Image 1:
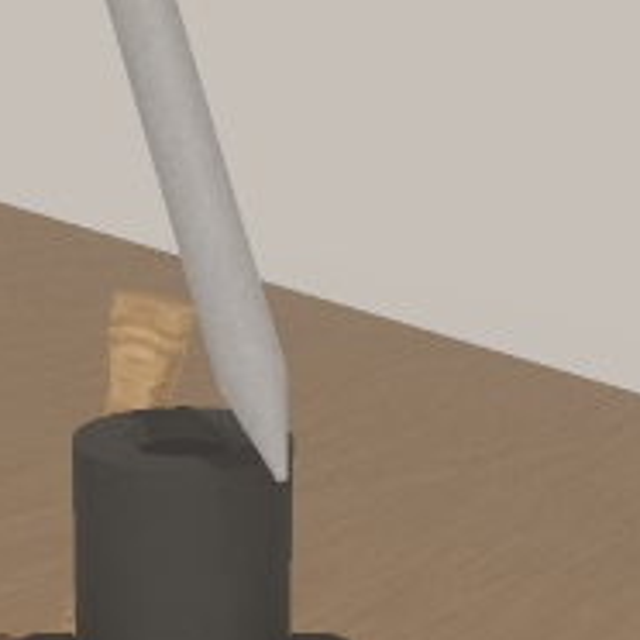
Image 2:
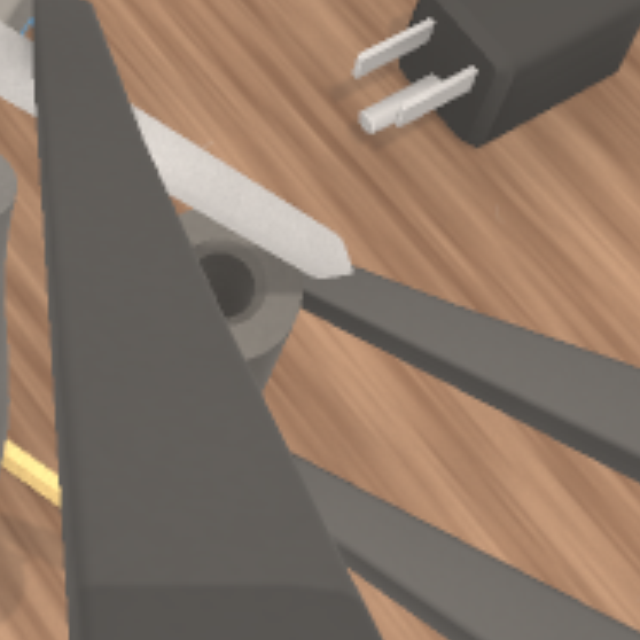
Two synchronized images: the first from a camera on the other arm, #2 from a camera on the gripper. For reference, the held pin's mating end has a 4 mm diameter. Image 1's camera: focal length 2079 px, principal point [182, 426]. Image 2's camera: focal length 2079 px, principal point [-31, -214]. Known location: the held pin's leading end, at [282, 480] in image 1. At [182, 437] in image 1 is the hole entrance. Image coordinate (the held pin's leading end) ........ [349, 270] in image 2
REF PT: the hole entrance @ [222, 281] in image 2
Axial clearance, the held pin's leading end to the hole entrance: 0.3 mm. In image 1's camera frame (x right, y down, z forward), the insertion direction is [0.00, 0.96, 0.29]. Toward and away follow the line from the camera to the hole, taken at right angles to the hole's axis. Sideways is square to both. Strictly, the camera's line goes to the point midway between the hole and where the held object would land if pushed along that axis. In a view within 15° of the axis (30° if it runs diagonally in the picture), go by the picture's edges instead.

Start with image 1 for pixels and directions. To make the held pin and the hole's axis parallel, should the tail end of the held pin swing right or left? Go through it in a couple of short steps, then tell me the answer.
Tip at [282, 480]
20 mm back along its center line: [186, 153]
If it were straight, that would be at [288, 127]
The difference has a component of 101.4 px left
At about 17.87 px/mm, that's 101.4 / 17.87 = 5.7 mm
Its tail end leans asin(5.7 / 20) = 17° that way, so its tip points right
Final answer: Right
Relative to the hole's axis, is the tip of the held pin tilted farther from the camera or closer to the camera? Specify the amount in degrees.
Closer, 27 deg
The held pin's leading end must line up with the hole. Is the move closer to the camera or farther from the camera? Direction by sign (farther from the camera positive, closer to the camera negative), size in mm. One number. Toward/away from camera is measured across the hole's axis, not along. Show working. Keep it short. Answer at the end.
Image 1: tip at [282, 480], hole at [182, 437]
Image 2: tip at [349, 270], hole at [222, 281]
Let g be the gap along the axis, d the offset away from image 1's camera, and s the offset to the right in image 1
s ≈ 5.9 mm
In image 1 it looks -2.4 mm out along the axis: 0.96 g + 0.3 d - 0.01 s = -2.4
In image 2 it looks 9.7 mm across the axis (right is positive): -0.99 d + 0.12 s = 9.7
Solving: g = 0.4 mm, d = -9.1 mm
Final answer: 9.1
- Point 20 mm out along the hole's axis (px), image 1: [182, 108]
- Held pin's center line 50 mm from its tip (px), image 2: [66, 99]
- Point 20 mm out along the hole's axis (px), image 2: [250, 200]
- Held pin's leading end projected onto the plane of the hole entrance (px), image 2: [349, 271]
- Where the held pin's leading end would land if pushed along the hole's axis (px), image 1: [282, 485]
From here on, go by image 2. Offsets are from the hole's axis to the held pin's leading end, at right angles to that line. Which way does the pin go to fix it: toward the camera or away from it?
Toward the camera, 5.5 mm.
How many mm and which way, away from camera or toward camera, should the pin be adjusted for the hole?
5.5 mm toward the camera.
